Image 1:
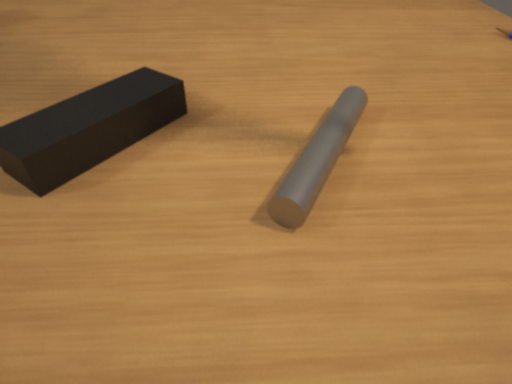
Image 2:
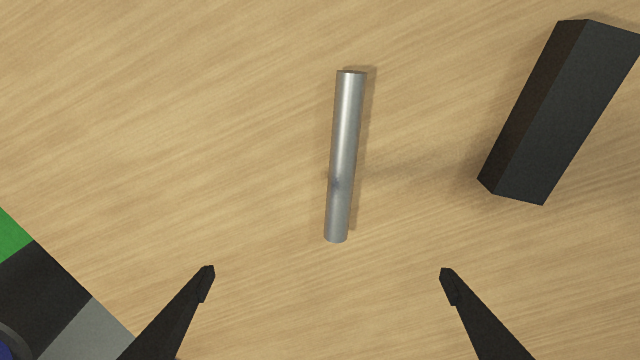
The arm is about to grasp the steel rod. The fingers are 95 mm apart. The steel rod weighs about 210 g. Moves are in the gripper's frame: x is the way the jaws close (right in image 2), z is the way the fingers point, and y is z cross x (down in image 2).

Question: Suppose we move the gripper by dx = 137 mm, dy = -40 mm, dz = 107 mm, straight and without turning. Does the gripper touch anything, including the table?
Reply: Yes.

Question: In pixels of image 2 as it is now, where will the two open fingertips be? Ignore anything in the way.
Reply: (459, 115) and (603, 115)

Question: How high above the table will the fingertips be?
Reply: -15 mm

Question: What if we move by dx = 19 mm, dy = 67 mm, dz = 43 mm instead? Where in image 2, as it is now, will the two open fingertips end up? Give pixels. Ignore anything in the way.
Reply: (282, 304) and (430, 306)

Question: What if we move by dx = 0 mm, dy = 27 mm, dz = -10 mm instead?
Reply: (217, 335) and (436, 338)

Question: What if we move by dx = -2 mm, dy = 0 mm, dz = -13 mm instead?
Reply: (198, 292) and (444, 296)

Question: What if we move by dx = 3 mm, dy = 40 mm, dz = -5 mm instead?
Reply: (230, 344) and (436, 347)
